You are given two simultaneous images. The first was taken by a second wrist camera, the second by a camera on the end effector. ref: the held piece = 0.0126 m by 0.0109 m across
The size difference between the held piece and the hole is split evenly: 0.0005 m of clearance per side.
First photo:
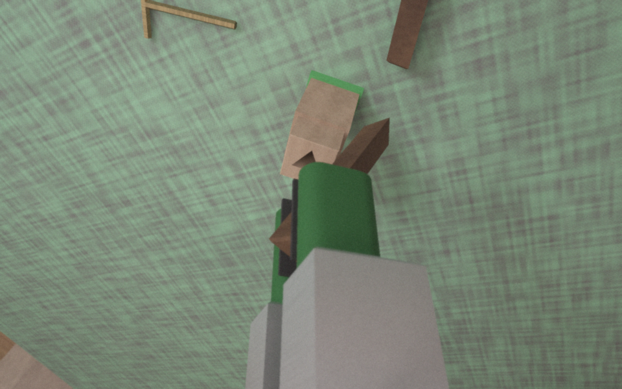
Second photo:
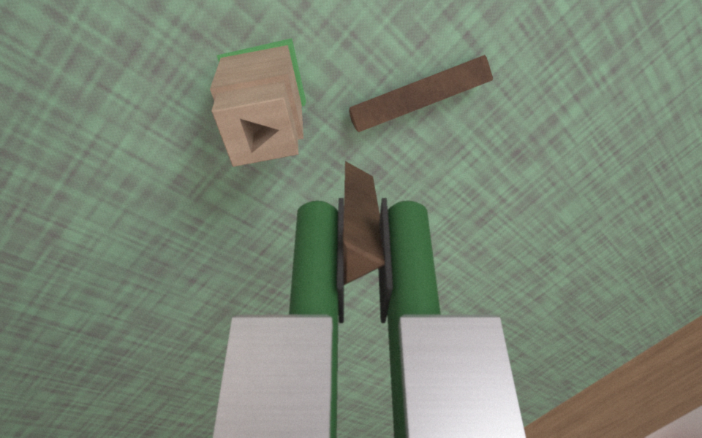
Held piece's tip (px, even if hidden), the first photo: (381, 128)
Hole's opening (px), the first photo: (307, 163)
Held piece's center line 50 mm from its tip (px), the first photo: (322, 204)
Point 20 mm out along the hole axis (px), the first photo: (297, 192)
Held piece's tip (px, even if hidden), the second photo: (354, 175)
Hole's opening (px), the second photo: (257, 134)
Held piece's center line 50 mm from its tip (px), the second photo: (356, 228)
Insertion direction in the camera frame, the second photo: [-0.11, -0.62, 0.77]
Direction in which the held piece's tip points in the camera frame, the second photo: [0.00, -0.39, 0.92]
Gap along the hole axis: 2 mm
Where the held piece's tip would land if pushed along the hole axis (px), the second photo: (353, 173)
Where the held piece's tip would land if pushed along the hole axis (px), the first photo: (381, 126)

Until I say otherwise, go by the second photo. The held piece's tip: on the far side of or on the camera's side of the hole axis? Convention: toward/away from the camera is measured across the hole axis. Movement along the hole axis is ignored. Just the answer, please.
Far side

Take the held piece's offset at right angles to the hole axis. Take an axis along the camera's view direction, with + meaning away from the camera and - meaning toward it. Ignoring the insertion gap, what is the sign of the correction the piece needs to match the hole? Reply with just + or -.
-

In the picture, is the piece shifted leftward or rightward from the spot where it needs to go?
It's shifted rightward.

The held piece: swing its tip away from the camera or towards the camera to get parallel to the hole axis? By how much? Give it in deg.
Towards, 16°

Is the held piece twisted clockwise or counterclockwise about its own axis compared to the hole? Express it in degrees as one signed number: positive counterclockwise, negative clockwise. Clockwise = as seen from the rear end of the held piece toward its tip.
-9

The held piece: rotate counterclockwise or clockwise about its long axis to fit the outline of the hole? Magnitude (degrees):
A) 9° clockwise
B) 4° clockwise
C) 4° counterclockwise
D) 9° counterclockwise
D

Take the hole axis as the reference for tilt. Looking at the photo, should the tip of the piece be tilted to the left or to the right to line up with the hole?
To the left.

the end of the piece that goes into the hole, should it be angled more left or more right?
left
